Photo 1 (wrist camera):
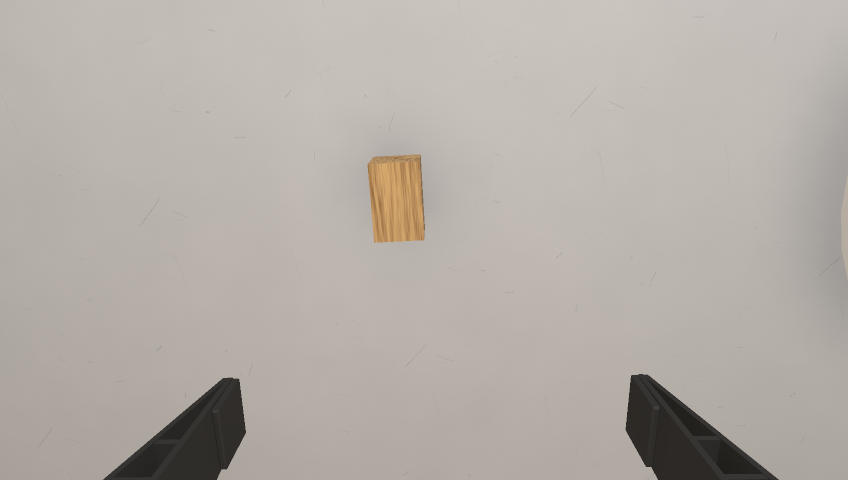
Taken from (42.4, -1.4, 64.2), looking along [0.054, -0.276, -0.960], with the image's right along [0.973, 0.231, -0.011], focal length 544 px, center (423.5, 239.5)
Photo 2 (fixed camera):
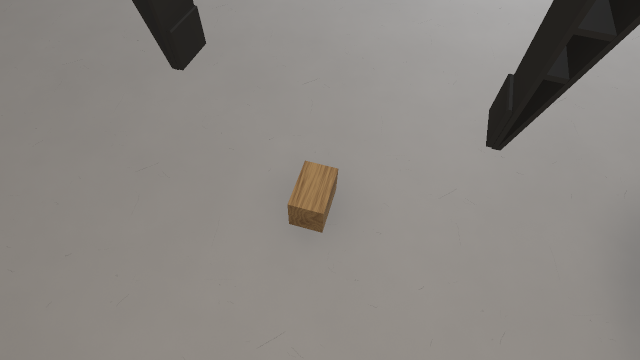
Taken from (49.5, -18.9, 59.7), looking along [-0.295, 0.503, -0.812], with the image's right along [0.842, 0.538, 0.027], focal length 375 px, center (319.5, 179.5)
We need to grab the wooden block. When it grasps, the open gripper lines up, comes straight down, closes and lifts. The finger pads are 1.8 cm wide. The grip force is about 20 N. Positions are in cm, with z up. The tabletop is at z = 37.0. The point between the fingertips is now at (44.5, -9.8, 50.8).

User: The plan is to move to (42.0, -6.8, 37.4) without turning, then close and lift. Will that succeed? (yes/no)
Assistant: yes
